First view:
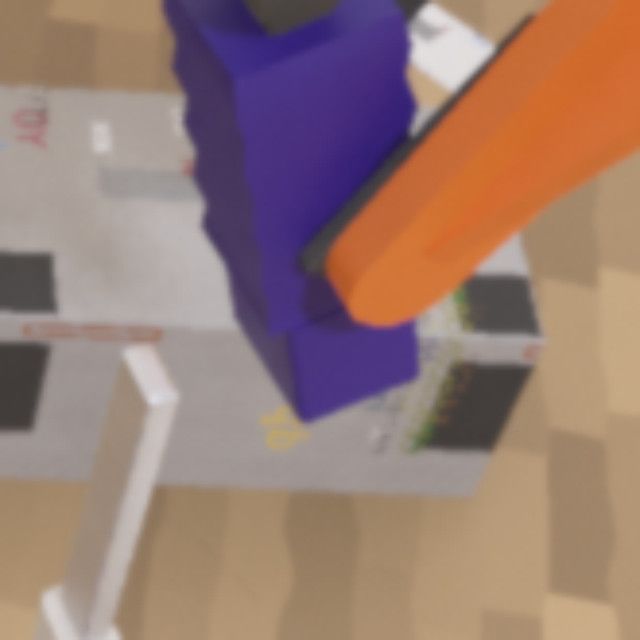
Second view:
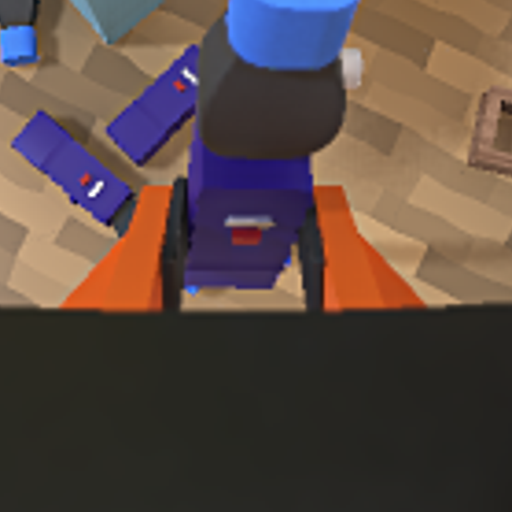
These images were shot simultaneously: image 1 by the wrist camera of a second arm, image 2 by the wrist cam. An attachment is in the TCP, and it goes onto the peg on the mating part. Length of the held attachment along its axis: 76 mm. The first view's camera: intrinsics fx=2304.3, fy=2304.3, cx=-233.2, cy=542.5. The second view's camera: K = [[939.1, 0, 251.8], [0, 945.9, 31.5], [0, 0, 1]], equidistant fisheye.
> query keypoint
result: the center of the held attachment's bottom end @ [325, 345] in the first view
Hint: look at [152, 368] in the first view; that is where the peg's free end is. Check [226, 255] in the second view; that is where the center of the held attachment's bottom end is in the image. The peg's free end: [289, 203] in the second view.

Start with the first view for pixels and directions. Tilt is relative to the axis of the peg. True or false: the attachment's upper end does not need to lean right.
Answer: false
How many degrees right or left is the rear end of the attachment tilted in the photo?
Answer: 18° left.
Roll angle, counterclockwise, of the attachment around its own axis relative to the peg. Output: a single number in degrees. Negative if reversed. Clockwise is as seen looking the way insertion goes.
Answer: 0
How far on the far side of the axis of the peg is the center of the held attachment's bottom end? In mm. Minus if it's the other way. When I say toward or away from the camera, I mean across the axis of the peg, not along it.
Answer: -2.9
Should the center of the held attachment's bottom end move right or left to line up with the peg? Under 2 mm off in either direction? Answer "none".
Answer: left
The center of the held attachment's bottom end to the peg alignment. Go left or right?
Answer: left
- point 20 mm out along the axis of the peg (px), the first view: [193, 218]
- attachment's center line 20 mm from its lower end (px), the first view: [304, 186]
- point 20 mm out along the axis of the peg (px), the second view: [295, 189]
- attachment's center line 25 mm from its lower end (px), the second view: [243, 192]
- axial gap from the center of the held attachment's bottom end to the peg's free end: 12.4 mm
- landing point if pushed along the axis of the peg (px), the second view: [227, 259]
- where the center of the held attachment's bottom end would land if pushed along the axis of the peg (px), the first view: [293, 434]
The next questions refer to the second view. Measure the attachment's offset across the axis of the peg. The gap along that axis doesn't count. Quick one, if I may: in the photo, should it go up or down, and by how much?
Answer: Up, 9.9 mm
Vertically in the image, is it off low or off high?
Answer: Low
